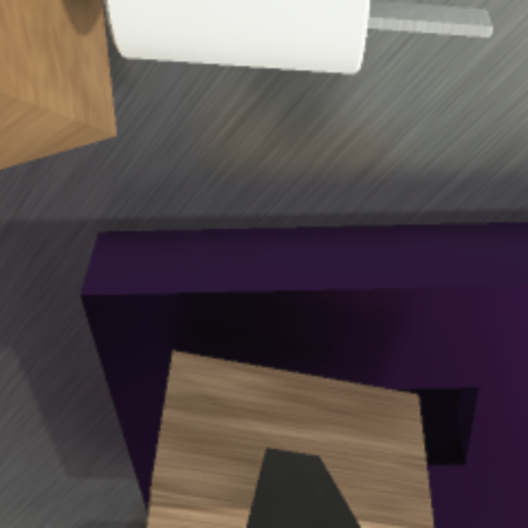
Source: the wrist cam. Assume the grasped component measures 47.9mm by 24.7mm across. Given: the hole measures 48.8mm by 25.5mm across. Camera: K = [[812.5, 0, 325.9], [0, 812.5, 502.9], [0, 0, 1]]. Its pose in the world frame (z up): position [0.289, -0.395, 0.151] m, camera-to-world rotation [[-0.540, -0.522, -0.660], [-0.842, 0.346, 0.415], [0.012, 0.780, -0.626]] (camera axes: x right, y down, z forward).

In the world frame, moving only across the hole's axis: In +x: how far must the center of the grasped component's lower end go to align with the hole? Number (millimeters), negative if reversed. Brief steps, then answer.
Move right ≈ 17.1 mm, along [-0.53, -0.85, 0.00]
Move away from the camera ≈ 18.0 mm, along [-0.85, 0.53, 0.00]
x: 17.1 × -0.53 + 18.0 × -0.85 = -24.4 mm
So: -24.4
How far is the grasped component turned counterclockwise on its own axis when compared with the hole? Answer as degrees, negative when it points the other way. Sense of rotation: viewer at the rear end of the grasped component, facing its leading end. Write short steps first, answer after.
Across its leading end, its midline runs from (166, 396) to (398, 435)
Matched to the hole, that would run from (168, 419) to (404, 414)
So it's rolled about 15° clockwise
So: -15
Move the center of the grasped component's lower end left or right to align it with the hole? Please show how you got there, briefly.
Leading end at (286, 416), hole at (365, 430)
Gap along the axis ≈ 13.1 mm
Pushed straight in, it lands at (287, 373)
Its miss has a component of 77.3 px left
Scale that way ≈ 4.52 px/mm
Offset = 77.3 / 4.52 = 17.1 mm
So: right
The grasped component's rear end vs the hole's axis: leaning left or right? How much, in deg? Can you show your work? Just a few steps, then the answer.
Leading end at (286, 416)
10 mm back along its center line: (285, 453)
If it were straight, that would be at (285, 453)
The difference has a component of 0.0 px left
At about 5.13 px/mm, that's 0.0 / 5.13 = 0.0 mm
Its rear end leans asin(0.0 / 10) = 0° that way
So: 0 deg
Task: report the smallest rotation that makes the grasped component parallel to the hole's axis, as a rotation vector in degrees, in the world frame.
[0, 0, 0]
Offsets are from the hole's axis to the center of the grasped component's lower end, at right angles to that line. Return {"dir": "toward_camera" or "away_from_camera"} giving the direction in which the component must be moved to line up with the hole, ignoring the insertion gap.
{"dir": "away_from_camera"}
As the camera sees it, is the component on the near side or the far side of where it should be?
the near side
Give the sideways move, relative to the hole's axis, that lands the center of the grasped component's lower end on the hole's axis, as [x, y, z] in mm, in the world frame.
[-24.3, -5.0, 0.0]
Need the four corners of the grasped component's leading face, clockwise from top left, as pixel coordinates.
(173, 349), (418, 393), (381, 473), (161, 438)
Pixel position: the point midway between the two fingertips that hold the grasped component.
(274, 507)
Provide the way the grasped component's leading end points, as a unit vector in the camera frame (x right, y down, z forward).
[-0.01, -0.78, 0.63]
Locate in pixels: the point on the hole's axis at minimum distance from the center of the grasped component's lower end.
(368, 473)
